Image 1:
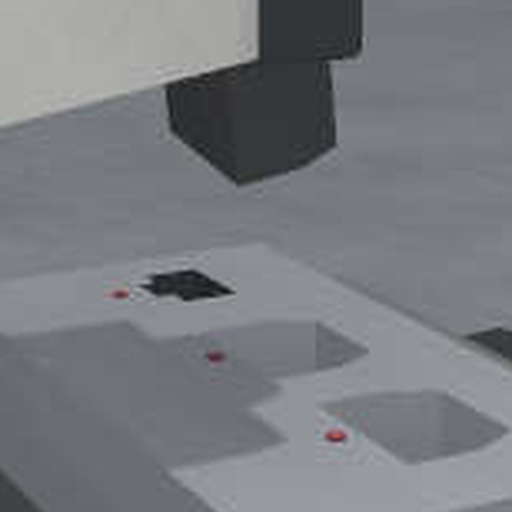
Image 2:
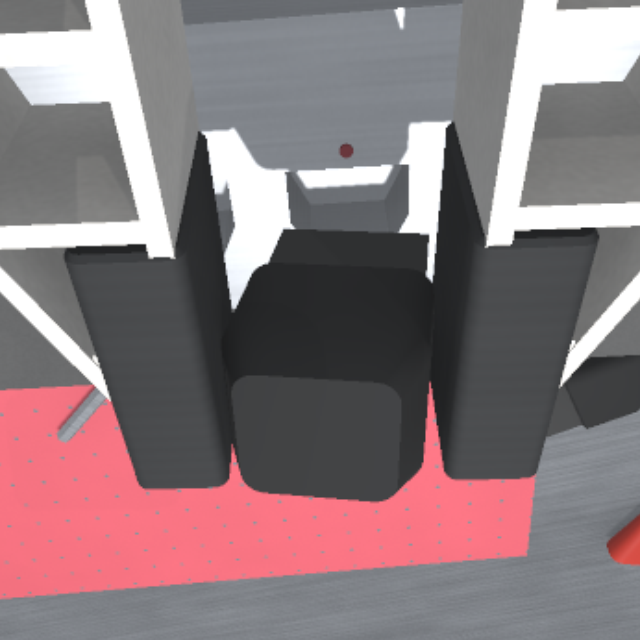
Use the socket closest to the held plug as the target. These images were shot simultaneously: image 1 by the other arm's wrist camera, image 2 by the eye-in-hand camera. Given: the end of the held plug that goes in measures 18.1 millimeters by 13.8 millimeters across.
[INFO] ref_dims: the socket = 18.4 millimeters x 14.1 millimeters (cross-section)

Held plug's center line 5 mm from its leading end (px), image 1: (253, 103)
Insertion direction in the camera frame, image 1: [0.01, 1.00, 0.10]
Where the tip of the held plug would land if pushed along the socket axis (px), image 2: (349, 185)
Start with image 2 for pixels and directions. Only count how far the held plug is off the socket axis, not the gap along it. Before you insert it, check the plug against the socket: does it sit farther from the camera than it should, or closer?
Closer
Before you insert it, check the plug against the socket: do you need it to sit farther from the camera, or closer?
Farther
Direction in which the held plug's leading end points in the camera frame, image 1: [0.09, 0.95, 0.30]
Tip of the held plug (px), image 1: (257, 143)
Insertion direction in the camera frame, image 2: [-0.01, -0.74, 0.67]
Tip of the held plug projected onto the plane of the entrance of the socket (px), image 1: (258, 350)
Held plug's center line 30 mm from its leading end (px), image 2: (322, 418)
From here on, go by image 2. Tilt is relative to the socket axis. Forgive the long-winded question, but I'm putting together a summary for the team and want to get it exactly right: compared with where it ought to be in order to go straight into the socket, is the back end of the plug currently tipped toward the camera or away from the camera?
Toward
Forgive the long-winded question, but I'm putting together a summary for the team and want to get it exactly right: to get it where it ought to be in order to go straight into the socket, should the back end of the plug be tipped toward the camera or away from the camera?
Away
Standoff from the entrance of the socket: 24 mm
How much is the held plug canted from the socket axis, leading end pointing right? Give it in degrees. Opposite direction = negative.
8
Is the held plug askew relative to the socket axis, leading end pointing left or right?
Right
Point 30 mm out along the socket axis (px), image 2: (356, 336)
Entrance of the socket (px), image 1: (291, 345)
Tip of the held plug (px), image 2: (355, 281)
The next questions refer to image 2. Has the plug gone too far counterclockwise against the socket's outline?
No
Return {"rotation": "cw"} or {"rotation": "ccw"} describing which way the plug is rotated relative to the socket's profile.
{"rotation": "cw"}
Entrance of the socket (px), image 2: (348, 210)
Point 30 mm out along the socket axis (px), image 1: (290, 89)
